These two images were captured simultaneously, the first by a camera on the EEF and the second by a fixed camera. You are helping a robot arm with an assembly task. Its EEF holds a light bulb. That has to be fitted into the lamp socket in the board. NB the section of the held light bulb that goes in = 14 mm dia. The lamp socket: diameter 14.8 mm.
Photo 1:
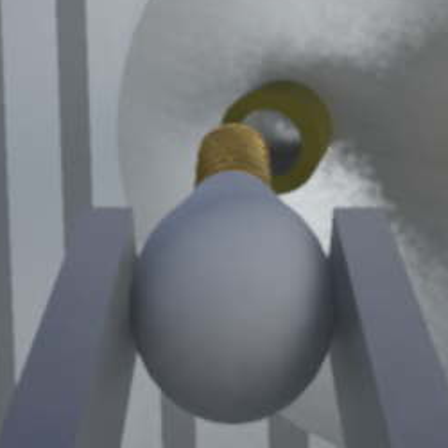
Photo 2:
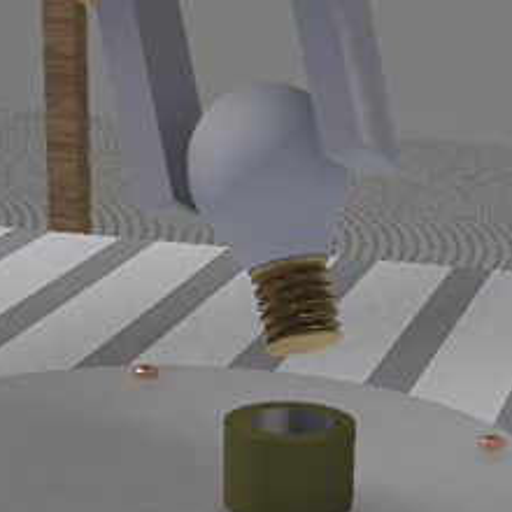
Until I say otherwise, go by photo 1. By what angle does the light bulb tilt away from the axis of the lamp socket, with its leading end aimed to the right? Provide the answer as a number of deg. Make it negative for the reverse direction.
-19
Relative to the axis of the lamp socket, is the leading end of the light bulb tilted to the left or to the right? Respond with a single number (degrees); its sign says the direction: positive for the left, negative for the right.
19
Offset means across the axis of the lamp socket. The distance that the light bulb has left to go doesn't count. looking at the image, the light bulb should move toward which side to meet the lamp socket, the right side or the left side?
the right side
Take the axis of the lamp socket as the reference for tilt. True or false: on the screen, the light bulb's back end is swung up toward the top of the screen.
False
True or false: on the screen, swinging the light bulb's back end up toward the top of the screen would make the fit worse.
False
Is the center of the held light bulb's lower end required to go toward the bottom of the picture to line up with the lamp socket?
Yes
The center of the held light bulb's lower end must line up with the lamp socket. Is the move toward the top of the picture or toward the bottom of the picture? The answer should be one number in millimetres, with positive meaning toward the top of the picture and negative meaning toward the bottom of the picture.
-1.9
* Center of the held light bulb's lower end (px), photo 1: [232, 151]
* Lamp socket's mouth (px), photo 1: [267, 143]
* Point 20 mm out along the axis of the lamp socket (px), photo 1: [236, 173]
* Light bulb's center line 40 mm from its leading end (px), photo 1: [232, 361]
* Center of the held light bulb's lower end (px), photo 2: [305, 346]
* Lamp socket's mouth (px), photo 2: [290, 421]
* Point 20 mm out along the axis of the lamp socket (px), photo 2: [292, 307]
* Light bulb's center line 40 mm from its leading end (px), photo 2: [258, 115]
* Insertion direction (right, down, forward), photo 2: [-0.03, 0.90, 0.44]
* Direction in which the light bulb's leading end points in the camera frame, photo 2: [0.20, 0.98, 0.01]
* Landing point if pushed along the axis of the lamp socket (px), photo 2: [303, 426]
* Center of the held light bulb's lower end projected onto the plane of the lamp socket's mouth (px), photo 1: [255, 133]
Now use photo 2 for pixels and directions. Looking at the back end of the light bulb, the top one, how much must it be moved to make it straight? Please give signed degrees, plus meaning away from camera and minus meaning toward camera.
-26°
